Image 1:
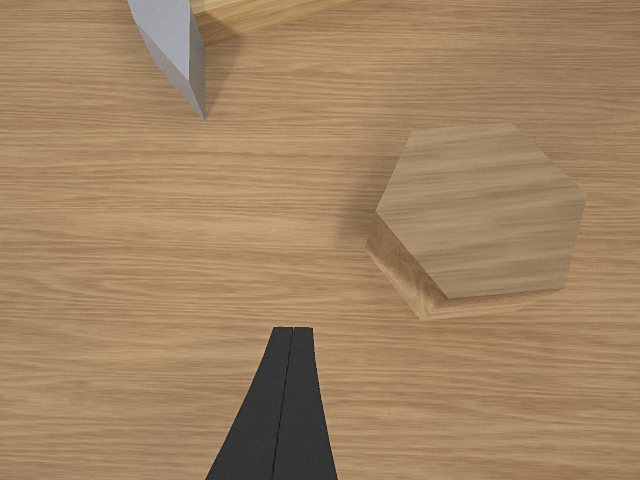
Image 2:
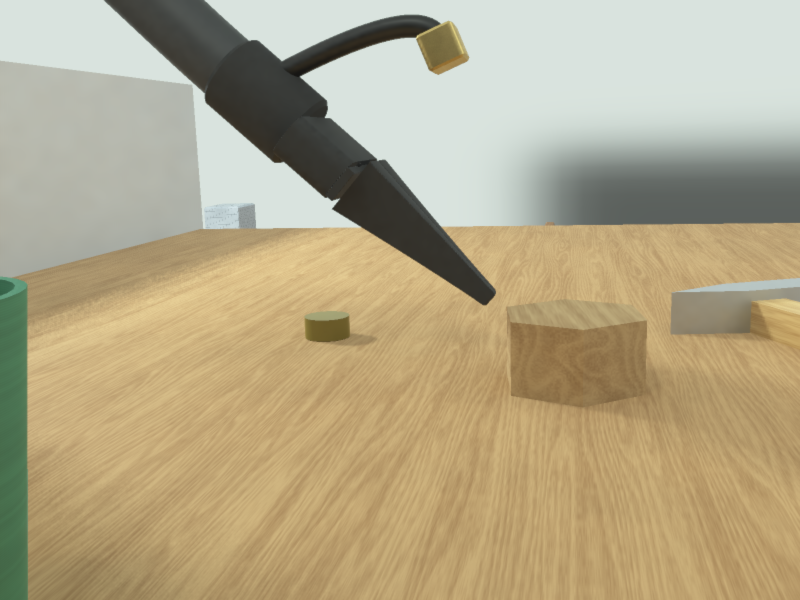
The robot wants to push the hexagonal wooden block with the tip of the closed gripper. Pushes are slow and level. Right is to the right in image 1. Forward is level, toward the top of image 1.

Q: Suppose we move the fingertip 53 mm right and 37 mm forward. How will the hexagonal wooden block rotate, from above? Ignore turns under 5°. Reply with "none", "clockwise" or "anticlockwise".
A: none

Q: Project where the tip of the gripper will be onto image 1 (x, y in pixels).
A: [429, 242]

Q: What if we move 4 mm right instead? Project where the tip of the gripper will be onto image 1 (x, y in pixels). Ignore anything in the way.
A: [306, 336]

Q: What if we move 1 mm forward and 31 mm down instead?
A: [298, 344]

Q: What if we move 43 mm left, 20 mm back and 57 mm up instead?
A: [71, 391]

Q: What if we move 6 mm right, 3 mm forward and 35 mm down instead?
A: [312, 342]

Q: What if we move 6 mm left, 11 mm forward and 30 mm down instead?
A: [284, 321]

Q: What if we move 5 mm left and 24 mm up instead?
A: [272, 324]

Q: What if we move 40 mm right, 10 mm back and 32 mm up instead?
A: [429, 356]
